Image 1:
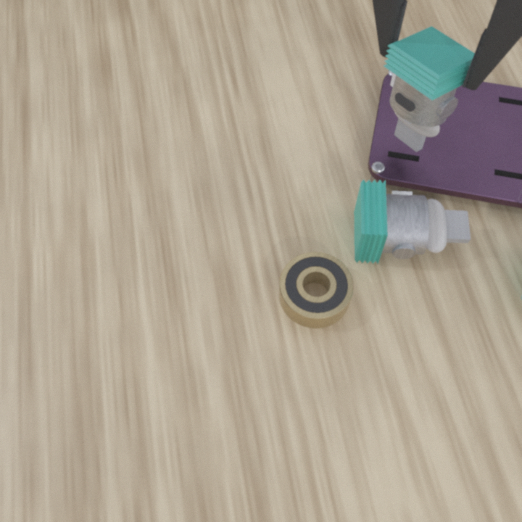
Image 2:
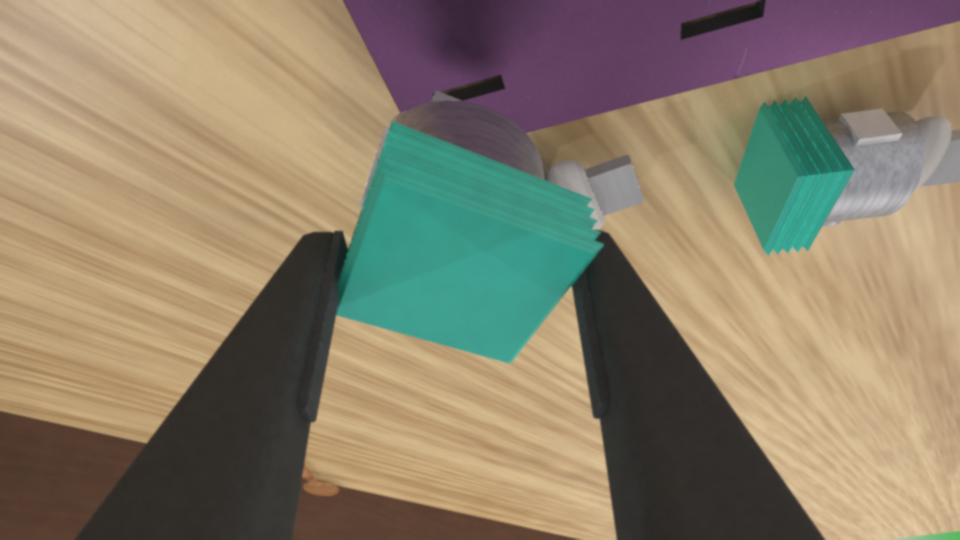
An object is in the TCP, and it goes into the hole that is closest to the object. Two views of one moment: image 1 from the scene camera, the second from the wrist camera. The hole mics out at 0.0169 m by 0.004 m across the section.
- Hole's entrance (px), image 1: (403, 156)
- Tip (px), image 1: (407, 142)
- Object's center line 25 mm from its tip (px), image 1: (419, 103)
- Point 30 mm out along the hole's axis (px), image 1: (415, 119)
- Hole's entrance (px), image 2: (468, 91)
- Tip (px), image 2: (467, 111)
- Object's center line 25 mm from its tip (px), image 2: (464, 173)
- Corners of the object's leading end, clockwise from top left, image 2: (437, 90), (503, 118), (497, 131), (431, 105)
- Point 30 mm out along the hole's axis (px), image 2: (471, 180)
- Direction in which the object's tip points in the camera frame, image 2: [0.01, -0.68, 0.73]
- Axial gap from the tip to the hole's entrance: 10 mm
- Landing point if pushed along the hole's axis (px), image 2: (467, 85)
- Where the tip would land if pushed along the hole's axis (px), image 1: (404, 153)

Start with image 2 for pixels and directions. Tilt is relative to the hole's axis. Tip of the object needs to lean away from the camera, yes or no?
No

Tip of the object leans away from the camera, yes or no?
Yes

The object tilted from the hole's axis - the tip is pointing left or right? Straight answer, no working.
Right

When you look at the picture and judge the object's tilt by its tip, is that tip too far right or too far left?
The tip is too far right.

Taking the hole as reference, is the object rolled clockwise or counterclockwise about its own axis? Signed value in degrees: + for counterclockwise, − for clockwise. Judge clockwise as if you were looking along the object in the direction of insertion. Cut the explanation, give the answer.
-40

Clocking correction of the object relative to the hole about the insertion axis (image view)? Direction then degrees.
CCW 40 deg

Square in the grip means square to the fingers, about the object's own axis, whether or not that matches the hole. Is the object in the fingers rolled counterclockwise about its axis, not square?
No

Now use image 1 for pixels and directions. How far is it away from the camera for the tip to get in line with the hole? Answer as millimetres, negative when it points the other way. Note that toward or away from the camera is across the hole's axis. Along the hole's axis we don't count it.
-2

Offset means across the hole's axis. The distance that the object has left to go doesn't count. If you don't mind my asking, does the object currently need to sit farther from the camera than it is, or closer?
closer
